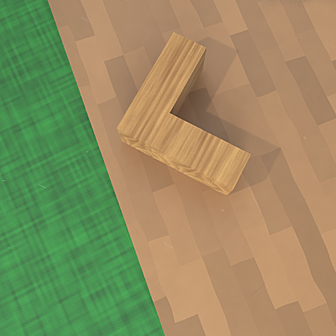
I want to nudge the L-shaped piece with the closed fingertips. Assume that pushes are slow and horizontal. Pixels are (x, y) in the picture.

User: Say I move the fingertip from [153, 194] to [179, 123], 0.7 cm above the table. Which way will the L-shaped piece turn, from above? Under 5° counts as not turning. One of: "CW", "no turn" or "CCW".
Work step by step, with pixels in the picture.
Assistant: In the picture, it goes mostly up.
The center of mass is at [178, 121].
The push's line passes through the center of mass.
Pushing up, through the center of mass, slides it with almost no turn.
Answer: no turn
